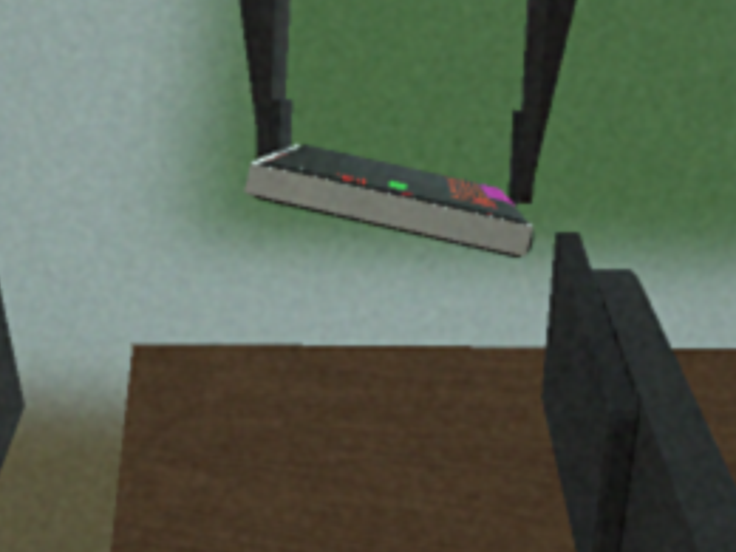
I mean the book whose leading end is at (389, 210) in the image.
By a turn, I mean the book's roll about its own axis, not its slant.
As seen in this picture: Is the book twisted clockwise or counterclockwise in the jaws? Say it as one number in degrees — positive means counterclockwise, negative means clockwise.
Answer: -10
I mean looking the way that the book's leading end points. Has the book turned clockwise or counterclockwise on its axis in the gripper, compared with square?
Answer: Counterclockwise
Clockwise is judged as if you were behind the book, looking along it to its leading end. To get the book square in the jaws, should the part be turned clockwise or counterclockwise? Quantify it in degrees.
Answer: 10 degrees clockwise
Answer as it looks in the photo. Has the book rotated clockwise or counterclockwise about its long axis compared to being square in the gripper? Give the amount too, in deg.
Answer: 10 degrees clockwise
